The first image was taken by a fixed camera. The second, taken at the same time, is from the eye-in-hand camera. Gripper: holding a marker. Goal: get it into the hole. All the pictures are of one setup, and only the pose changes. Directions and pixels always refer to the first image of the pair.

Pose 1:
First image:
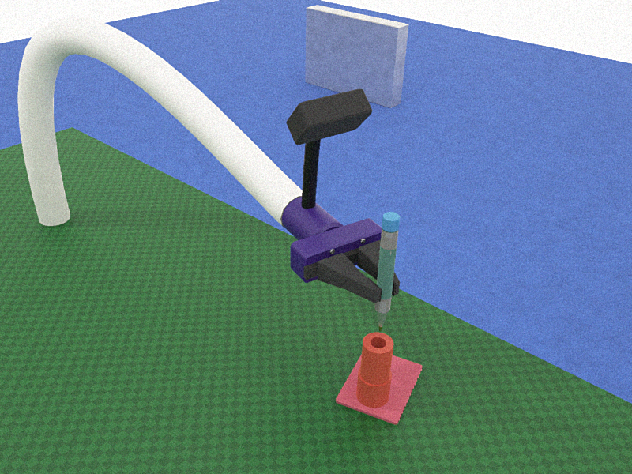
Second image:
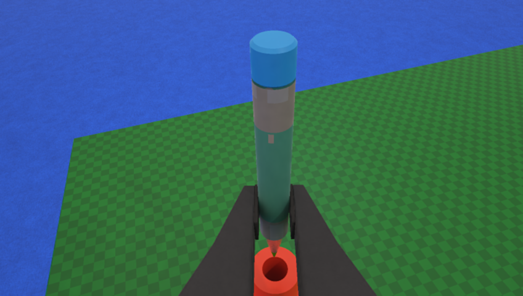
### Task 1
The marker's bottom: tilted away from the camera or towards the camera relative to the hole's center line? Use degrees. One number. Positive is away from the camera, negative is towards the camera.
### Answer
0
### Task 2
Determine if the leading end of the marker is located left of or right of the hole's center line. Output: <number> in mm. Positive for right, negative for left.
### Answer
0.6

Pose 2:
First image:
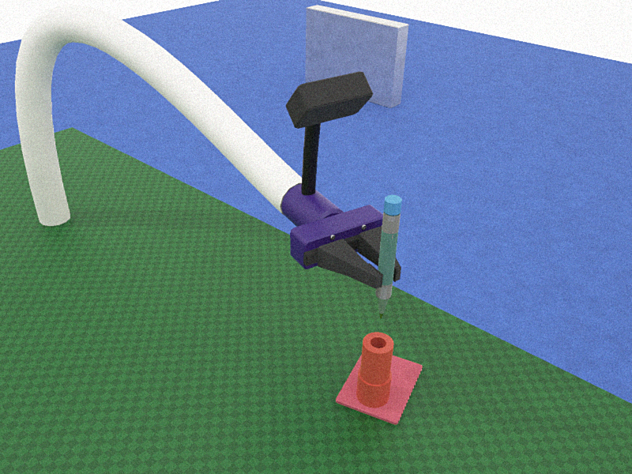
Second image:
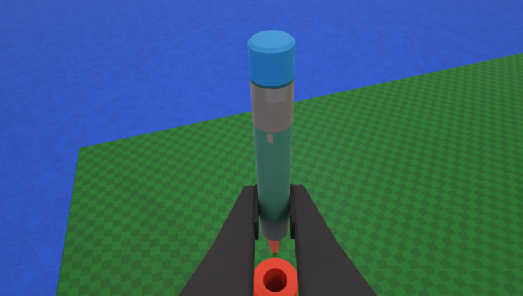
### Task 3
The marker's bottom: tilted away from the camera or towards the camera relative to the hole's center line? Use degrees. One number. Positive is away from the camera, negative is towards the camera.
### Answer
0
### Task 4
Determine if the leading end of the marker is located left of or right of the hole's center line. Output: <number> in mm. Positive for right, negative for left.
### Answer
0.0

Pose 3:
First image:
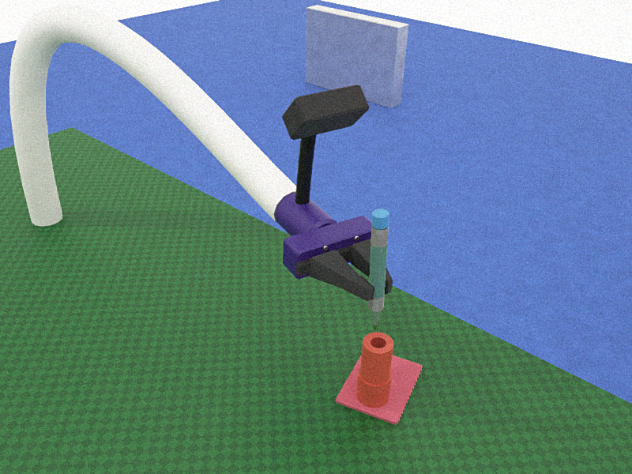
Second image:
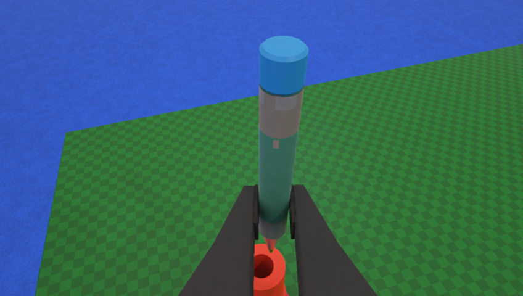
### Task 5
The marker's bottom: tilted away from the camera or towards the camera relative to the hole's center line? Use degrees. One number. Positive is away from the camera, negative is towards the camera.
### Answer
0
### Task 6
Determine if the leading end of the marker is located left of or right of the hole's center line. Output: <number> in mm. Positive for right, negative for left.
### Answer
-4.3
